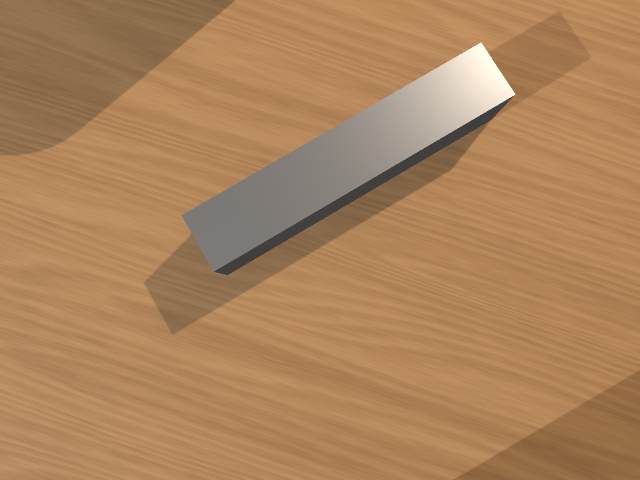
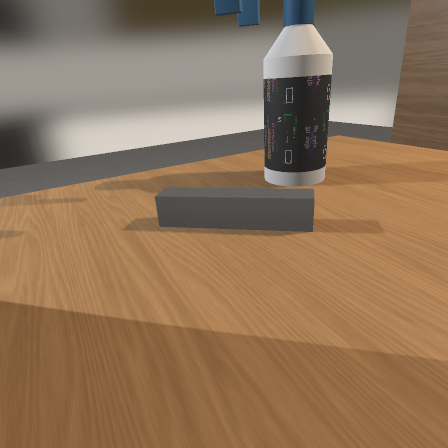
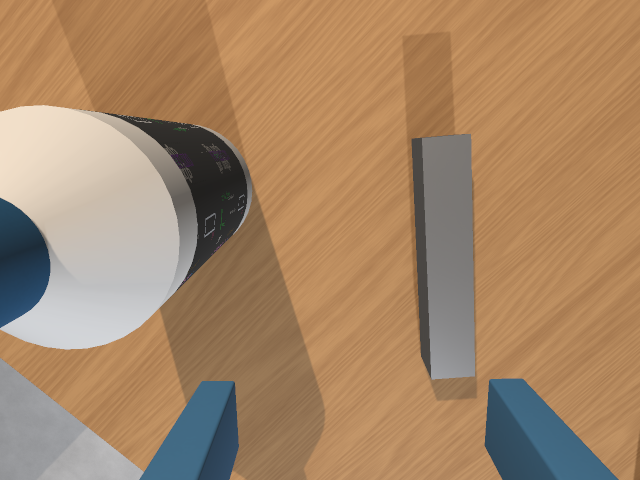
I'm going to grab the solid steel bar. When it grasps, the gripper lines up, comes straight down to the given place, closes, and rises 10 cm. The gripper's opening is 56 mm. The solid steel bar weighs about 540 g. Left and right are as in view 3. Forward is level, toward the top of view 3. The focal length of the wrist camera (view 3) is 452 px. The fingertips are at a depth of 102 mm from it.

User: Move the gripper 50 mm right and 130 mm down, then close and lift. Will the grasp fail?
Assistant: No

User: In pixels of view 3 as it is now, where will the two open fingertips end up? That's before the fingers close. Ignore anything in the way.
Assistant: (385, 264) and (496, 262)

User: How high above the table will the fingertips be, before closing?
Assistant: 15 mm

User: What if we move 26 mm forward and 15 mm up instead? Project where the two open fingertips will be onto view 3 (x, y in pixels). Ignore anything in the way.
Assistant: (215, 334) and (527, 331)

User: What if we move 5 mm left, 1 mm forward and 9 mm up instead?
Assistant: (202, 436) and (476, 435)

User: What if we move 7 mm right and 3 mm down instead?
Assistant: (270, 408) and (513, 406)
